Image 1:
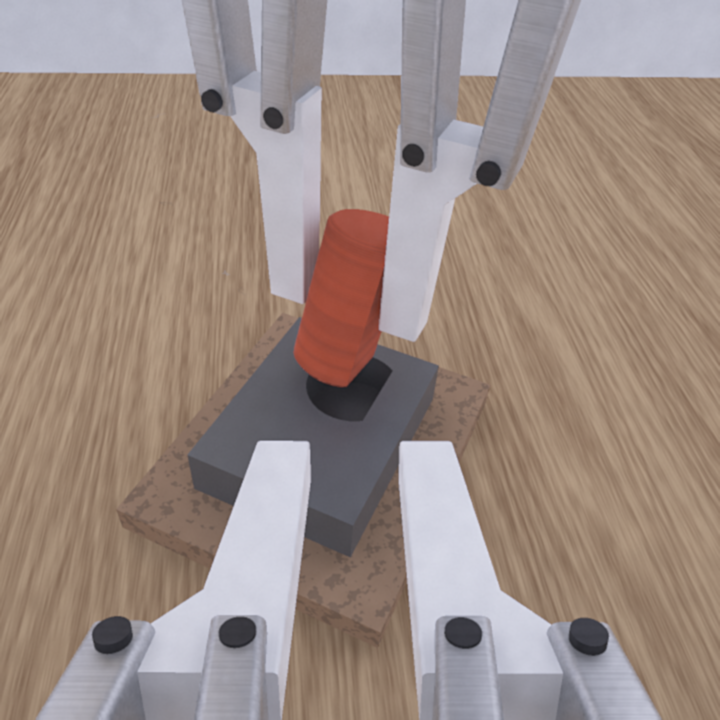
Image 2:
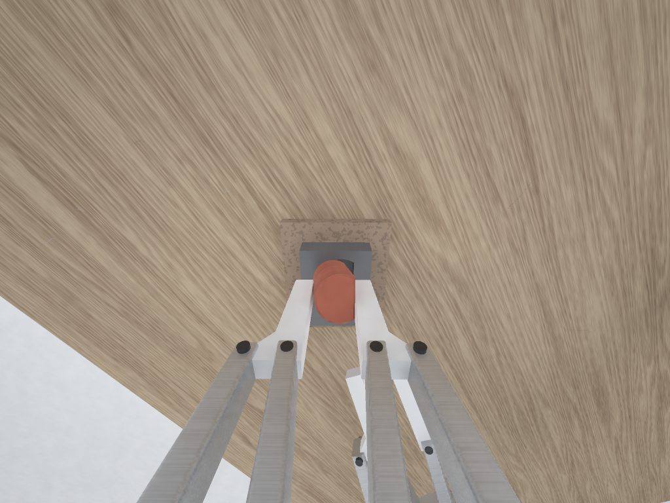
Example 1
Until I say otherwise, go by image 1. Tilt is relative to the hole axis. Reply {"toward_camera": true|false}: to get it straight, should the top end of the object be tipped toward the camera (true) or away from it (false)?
{"toward_camera": true}
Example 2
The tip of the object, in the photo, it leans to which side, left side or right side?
left
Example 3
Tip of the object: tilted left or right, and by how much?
Left by 12°
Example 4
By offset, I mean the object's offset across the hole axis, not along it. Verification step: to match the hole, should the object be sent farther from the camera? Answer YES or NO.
NO
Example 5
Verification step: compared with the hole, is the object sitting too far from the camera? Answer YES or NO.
YES
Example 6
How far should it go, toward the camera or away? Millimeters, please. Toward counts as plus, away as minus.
+3.6 mm
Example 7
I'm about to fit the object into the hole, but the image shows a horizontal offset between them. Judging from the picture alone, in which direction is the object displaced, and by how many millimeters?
Left, 4.7 mm.
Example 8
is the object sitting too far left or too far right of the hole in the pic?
too far left
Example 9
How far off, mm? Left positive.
4.7 mm
